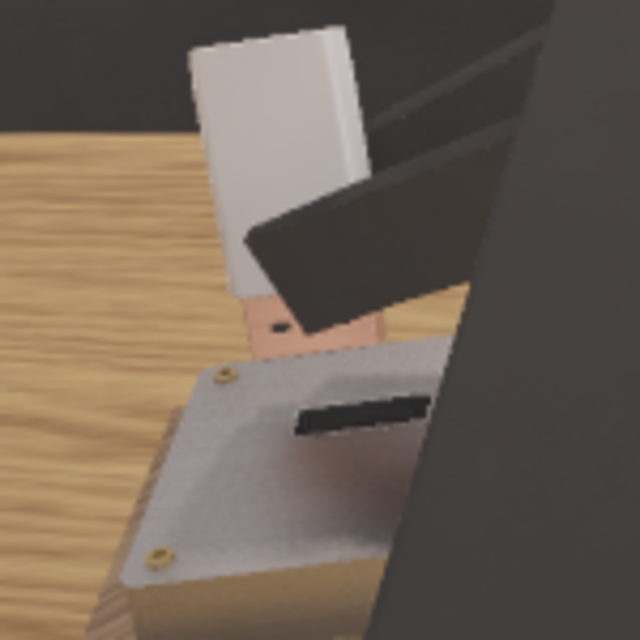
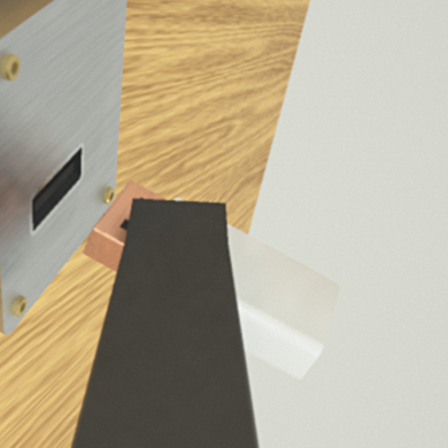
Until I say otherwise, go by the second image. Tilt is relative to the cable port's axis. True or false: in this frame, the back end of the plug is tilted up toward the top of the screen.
False
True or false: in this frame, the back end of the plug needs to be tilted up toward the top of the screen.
True
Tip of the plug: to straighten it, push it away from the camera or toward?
Away
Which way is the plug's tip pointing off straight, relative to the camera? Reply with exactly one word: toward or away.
toward
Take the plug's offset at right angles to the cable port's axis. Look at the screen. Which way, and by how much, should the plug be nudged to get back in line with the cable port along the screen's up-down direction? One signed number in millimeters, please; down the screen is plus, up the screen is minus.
-2 mm
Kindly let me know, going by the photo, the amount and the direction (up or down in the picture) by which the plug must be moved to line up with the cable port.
Up, 2 mm
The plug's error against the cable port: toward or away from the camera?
Away
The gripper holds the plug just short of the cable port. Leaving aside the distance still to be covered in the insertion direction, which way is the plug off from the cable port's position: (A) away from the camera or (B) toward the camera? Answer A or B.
A
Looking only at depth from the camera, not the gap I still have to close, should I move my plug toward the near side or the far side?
Toward the near side.
